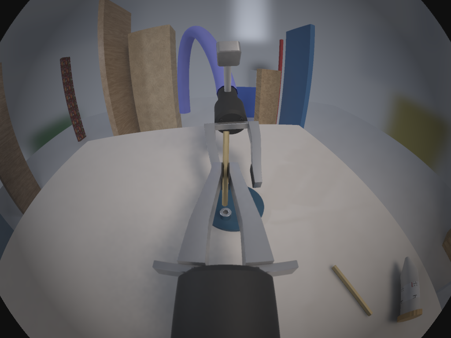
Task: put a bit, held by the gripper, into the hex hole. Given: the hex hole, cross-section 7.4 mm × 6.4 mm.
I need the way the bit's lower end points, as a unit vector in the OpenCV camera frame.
[-0.02, 0.99, 0.16]
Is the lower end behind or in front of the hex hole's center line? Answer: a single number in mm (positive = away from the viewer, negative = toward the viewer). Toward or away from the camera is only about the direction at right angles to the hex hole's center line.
-1
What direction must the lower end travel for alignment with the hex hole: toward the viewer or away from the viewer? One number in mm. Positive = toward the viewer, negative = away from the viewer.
-1
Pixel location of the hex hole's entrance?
[225, 211]
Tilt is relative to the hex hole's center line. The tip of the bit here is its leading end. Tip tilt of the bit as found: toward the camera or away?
As found, the tip is tilted 26° toward the camera.
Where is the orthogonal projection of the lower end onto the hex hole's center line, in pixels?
[225, 204]
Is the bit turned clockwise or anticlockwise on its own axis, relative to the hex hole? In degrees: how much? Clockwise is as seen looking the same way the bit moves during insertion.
Hard to tell from this view: probably between 12° clockwise and 45° anticlockwise. A closer look or another angle would help.
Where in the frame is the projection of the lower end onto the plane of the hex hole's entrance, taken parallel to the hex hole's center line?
[224, 212]
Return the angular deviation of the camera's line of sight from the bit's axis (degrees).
68
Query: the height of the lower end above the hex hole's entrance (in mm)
13
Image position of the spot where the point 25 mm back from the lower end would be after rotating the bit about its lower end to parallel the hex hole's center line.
[224, 189]
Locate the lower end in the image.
[224, 205]
